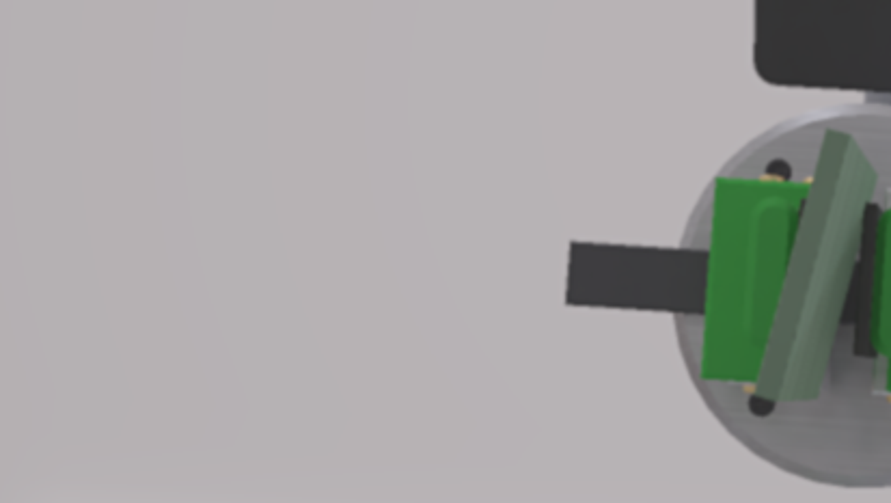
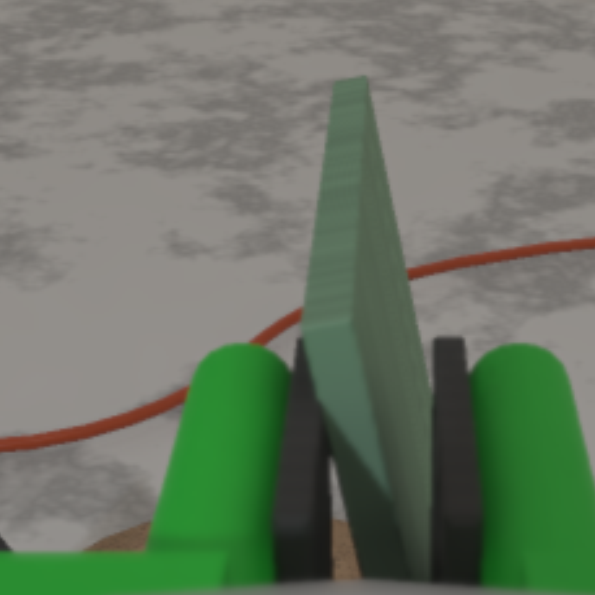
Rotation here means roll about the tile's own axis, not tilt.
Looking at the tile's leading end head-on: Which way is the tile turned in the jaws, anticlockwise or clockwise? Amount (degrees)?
Clockwise, 11.2 deg
